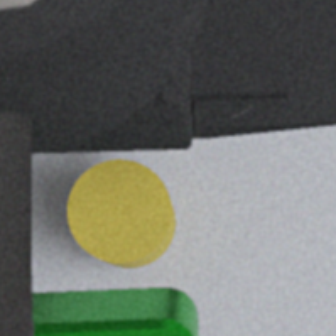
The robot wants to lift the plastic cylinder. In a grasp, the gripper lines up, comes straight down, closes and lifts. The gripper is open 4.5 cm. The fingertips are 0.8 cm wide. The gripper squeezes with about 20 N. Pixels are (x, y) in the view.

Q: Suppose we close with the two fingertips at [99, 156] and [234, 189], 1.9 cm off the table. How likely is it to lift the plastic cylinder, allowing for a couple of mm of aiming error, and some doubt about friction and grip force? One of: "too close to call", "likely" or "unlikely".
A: unlikely
